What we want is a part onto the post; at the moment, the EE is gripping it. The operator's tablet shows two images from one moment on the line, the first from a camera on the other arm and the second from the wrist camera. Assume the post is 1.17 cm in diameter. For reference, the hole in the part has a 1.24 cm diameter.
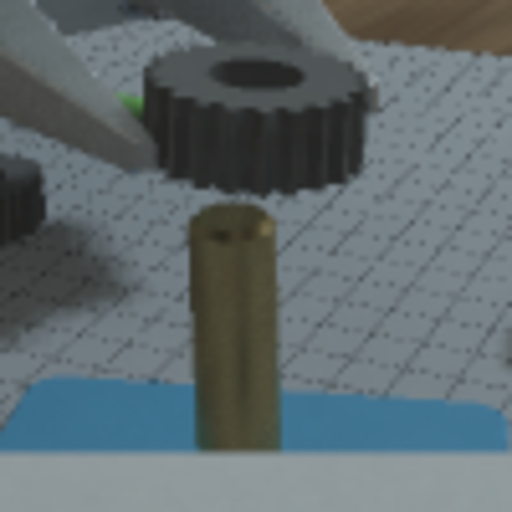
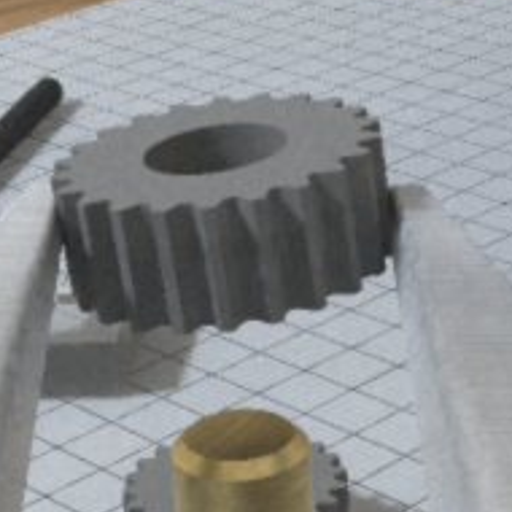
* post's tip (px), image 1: (231, 215)
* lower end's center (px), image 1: (251, 155)
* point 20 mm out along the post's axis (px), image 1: (226, 71)
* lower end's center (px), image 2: (233, 265)
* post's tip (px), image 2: (239, 434)
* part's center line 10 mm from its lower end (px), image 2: (216, 156)
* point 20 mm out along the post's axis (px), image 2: (222, 213)
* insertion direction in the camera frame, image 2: [0.07, 0.93, 0.37]
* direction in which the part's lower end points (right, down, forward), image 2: [0.15, 0.92, 0.35]
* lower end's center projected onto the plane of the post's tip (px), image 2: (243, 386)
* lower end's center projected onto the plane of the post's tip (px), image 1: (254, 241)
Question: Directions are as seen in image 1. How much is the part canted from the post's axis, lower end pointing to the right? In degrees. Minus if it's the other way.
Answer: -5
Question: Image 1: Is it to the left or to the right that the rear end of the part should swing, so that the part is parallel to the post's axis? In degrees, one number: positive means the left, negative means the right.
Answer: 5
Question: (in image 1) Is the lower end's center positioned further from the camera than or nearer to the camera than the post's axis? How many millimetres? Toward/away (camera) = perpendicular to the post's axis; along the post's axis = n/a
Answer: nearer, 8.4 mm
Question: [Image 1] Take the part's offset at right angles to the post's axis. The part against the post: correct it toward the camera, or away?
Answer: away
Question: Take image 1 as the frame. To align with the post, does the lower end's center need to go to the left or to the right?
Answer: left
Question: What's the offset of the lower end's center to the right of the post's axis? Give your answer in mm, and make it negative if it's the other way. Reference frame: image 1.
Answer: 2.9
